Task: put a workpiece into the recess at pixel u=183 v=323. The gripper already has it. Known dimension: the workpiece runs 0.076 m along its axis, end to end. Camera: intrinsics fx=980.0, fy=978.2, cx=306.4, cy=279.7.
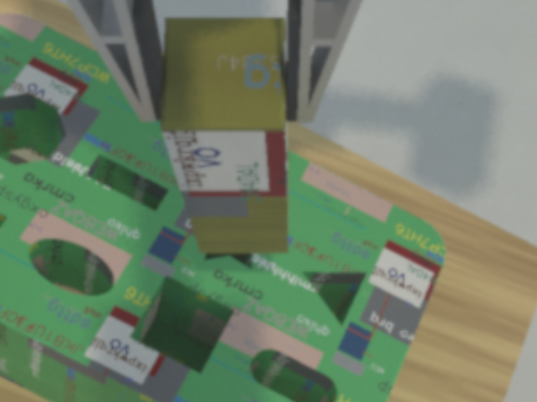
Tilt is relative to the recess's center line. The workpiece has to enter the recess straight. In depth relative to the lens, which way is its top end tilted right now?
Toward the lens
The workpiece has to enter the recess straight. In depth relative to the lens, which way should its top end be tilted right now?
Away from the lens
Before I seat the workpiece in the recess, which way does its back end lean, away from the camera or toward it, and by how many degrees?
Toward the camera, by 14 degrees.
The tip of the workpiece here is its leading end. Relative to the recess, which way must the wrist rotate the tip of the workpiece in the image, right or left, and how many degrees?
Left, 10 degrees
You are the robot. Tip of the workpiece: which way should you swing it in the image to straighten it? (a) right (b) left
b
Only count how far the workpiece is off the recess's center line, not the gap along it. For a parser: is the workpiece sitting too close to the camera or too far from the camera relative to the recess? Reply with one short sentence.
It is too far from the camera.
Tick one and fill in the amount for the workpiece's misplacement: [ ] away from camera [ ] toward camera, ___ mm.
Away from camera, 10.9 mm
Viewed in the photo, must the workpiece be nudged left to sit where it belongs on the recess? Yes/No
Yes
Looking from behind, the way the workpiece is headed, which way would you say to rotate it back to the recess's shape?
Clockwise.
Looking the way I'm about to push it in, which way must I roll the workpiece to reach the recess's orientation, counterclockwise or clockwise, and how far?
Clockwise, 25°.
